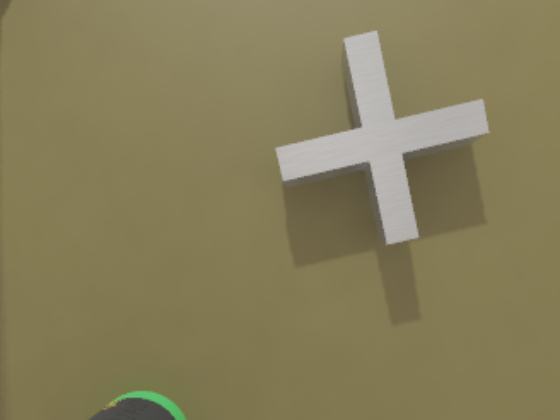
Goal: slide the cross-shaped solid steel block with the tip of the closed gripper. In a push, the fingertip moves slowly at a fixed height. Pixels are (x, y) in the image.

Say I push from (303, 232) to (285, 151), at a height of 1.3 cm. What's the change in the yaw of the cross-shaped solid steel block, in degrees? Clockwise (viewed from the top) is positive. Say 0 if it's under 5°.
25
